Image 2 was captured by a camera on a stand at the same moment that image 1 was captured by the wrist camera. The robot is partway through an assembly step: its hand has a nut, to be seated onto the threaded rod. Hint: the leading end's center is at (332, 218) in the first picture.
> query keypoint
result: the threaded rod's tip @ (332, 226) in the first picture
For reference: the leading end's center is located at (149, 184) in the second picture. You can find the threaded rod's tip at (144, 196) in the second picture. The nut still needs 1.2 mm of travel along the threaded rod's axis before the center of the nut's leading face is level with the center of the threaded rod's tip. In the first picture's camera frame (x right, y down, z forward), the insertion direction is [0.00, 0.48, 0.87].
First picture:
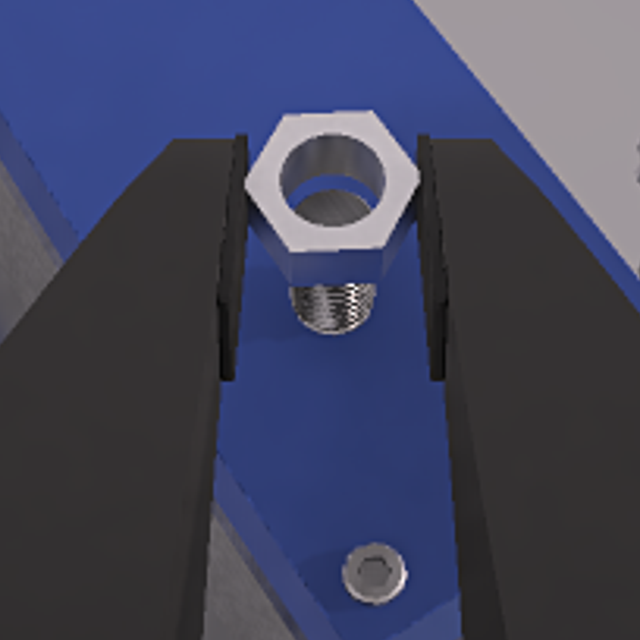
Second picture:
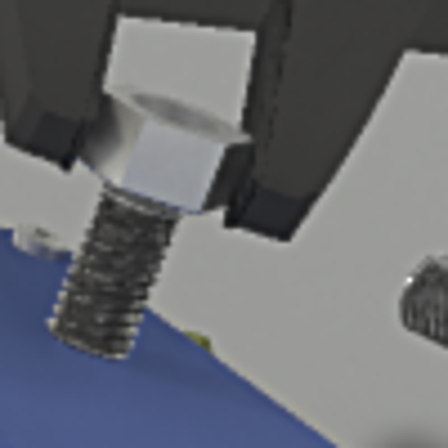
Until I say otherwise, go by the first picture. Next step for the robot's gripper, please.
It's lined up and straight, so slide it straight on.
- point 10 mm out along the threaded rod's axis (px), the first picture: (332, 169)
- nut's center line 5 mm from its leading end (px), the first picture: (332, 190)
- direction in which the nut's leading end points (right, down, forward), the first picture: [0.00, 0.48, 0.87]
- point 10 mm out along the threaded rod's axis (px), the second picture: (185, 92)
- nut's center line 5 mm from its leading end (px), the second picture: (169, 132)
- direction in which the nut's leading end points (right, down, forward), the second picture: [-0.32, 0.90, 0.28]
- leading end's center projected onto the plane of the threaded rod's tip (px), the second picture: (144, 196)
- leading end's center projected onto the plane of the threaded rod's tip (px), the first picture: (332, 225)
